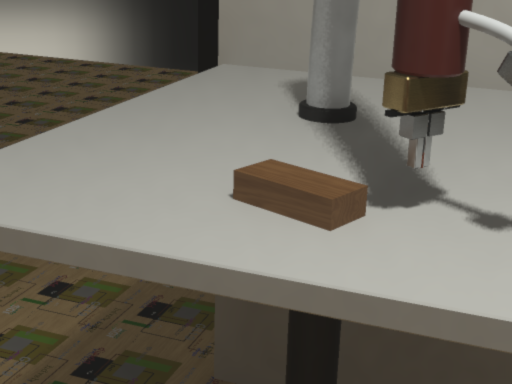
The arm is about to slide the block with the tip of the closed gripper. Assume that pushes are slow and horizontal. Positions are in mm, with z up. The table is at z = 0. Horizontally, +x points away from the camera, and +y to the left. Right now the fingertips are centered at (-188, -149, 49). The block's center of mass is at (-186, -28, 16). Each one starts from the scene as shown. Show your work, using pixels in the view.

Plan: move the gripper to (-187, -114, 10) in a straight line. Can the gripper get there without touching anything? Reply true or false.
Path of the gripper's tip: (417, 166) to (380, 200)
Height above the table: 49 mm to 10 mm
Nothing is in the way.
Answer: true

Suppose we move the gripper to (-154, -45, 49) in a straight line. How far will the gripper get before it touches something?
Path of the gripper's tip: (417, 166) to (314, 154)
Height above the table: 49 mm to 49 mm
Nothing is in the way.
Answer: All the way

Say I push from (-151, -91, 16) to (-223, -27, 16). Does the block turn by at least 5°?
Center of mass: (298, 192)
Path: (355, 184) to (299, 205)
Looking along the push, its line passes 24 mm left of the center of mass.
Pushing on the left turns it clockwise.
Answer: Yes.

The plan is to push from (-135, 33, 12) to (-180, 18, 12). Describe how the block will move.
Center of mass: (298, 192)
Path: (240, 179) to (254, 193)
Looking along the push, its line passes 42 mm right of the center of mass.
Pushing on the right turns it counterclockwise.
Answer: It slides, and turns counterclockwise by about 15° (seen from above).

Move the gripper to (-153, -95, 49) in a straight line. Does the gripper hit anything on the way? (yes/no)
Path of the gripper's tip: (417, 166) to (360, 155)
Height above the table: 49 mm to 49 mm
Nothing is in the way.
Answer: no
